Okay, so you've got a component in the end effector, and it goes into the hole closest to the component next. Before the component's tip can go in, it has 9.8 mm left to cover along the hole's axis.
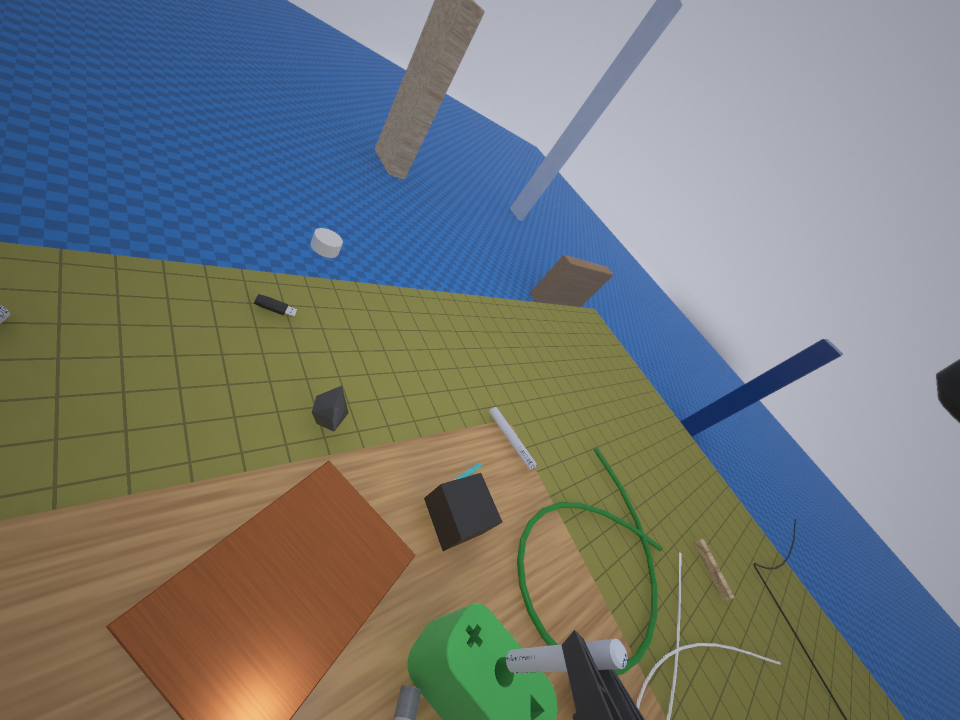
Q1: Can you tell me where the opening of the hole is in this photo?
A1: (504, 671)

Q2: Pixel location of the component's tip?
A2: (512, 661)

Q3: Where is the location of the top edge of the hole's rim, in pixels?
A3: (502, 656)

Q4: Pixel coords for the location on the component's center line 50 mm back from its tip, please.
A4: (592, 655)

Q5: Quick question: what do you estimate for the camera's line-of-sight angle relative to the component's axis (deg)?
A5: 37.2 degrees

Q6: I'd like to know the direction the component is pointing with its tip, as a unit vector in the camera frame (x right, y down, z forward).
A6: [-0.55, 0.55, 0.63]

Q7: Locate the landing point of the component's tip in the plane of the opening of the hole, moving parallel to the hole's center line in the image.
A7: (499, 663)

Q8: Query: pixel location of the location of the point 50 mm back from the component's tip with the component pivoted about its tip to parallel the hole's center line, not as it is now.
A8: (589, 645)

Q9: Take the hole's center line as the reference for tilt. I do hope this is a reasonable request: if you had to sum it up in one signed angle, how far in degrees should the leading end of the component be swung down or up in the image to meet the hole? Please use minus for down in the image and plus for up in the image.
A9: -3.3°

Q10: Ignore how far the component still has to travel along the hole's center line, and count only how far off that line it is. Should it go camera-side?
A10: No.

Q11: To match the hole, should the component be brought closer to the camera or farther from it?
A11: Farther

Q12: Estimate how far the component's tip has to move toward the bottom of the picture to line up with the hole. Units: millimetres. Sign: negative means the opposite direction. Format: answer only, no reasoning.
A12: 3

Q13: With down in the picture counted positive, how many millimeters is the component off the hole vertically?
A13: -3 mm

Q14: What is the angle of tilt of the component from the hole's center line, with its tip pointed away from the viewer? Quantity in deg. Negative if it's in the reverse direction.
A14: 0.1
